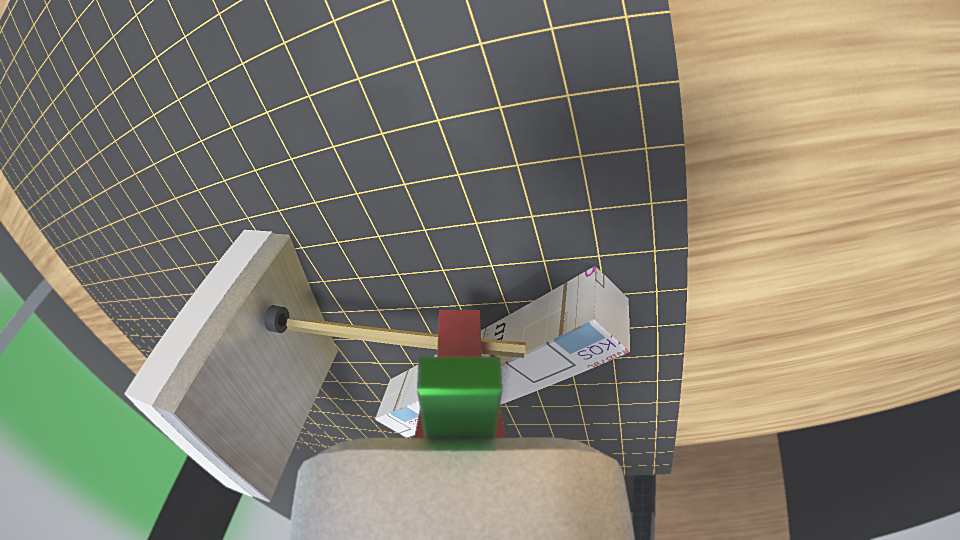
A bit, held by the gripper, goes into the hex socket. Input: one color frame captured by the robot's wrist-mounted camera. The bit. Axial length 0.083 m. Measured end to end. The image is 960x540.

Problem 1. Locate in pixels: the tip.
[289, 323]

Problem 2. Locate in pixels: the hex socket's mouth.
[282, 320]

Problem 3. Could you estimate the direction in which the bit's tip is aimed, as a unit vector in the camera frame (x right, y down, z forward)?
[-0.98, -0.06, 0.21]

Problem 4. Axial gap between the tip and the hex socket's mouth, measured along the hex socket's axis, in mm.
2.9 mm

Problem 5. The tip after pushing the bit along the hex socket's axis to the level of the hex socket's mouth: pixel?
[283, 322]

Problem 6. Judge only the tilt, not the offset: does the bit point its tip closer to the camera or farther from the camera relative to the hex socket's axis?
farther

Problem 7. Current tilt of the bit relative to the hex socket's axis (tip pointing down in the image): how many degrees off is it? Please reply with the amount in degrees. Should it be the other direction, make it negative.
2

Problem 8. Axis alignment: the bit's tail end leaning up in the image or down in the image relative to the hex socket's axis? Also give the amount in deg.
up, 2°

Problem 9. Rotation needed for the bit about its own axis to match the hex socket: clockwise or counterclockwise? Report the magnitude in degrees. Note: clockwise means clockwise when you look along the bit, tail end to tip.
Can't tell exactly from this view: somewhere between 26° clockwise and 7° counterclockwise. I'd look again from closer, or from another side.
